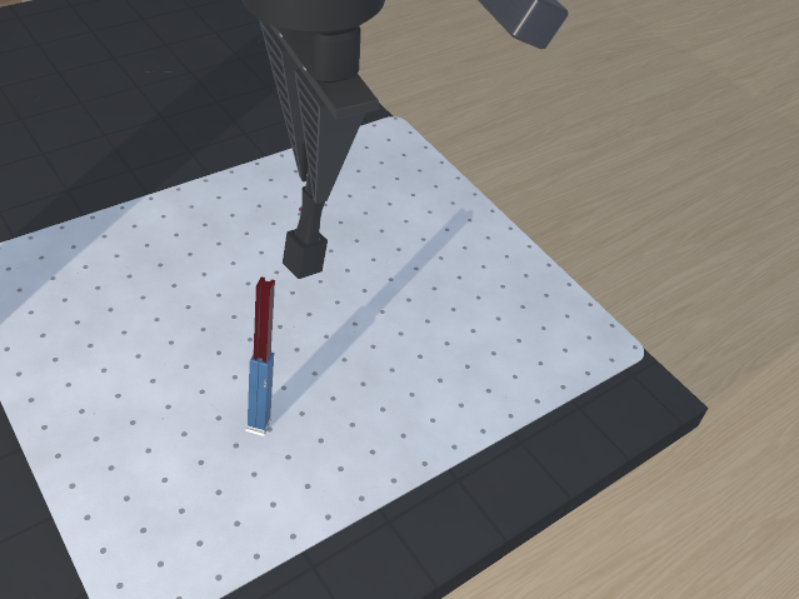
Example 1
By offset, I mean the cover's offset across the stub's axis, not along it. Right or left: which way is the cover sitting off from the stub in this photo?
right
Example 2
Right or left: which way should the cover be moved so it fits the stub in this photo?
left
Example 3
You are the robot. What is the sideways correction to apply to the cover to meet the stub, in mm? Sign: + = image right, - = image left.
-22.1 mm
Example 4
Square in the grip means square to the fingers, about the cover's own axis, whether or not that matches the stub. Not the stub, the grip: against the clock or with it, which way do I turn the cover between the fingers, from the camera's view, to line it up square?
with
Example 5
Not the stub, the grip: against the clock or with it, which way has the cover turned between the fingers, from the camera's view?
against
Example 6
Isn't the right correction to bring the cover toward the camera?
Yes
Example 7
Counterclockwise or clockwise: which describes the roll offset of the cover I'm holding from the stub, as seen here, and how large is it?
Clockwise, 38°.
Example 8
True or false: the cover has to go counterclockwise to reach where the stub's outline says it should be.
True.
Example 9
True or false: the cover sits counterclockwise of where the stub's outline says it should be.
False.
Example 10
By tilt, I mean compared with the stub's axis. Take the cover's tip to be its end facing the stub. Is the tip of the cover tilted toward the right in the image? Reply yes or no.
no
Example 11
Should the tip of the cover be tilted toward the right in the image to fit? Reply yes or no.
yes
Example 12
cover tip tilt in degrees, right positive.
-4
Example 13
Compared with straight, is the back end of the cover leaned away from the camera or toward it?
Away from the camera
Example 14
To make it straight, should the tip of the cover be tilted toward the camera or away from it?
The tip should be tilted 4° away from the camera.
